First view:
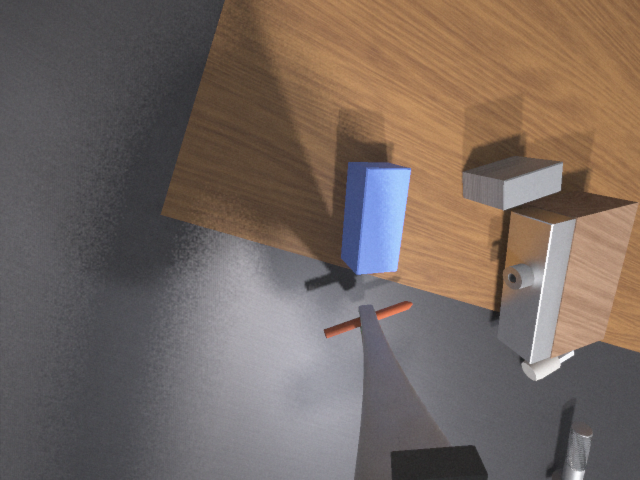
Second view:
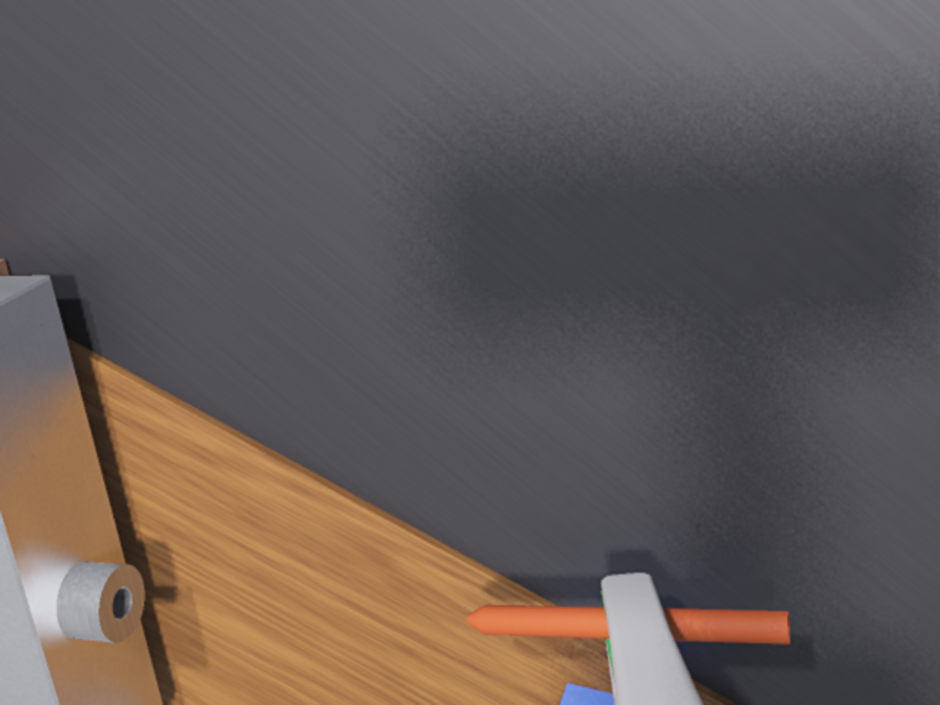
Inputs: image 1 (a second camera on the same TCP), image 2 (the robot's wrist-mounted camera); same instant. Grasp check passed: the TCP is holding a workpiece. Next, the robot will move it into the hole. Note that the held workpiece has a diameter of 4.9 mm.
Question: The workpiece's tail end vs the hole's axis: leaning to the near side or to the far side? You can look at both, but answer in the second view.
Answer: Near side
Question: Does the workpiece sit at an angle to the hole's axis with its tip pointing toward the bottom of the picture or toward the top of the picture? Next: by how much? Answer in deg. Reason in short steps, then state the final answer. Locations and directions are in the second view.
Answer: Tip at (468, 619)
50 mm back along its center line: (779, 627)
If it were straight, that would be at (780, 646)
The difference has a component of 18.7 px toward the top of the picture
At about 6.77 px/mm, that's 18.7 / 6.77 = 2.8 mm
Its tail end leans asin(2.8 / 50) = 3° that way, so its tip points toward the bottom of the picture
Answer: Down, 3°
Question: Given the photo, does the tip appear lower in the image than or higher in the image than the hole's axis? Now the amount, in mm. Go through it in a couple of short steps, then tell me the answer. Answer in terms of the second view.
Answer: Tip at (468, 619), hole at (122, 603)
Gap along the axis ≈ 64.8 mm
Pushed straight in, it lands at (133, 590)
Its miss has a component of 14.3 px toward the top of the picture
Scale that way ≈ 5.66 px/mm
Offset = 14.3 / 5.66 = 2.5 mm
Answer: Higher, 2.5 mm
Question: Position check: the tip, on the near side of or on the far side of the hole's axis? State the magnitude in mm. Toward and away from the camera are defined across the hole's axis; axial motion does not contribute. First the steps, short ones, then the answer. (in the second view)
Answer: The second view: tip at (468, 619), hole at (122, 603)
The first view: tip at (411, 303), hole at (512, 278)
Let g be the gap along the axis, d the offset away from the second view's camera, and s the offset downward in the second view
s ≈ -2.5 mm
In the second view it looks 55.3 mm out along the axis: 0.83 g + 0.56 d = 55.3
In the first view it looks -2.1 mm across the axis (down is positive): -0.97 d - 0.25 s = -2.1
Solving: g = 64.7 mm, d = 2.8 mm
Answer: Far side, 2.8 mm
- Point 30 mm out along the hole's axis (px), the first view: (469, 290)
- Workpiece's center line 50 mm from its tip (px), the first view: (327, 333)
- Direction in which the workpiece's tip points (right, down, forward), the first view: [0.94, -0.27, 0.21]
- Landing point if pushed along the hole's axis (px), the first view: (506, 276)
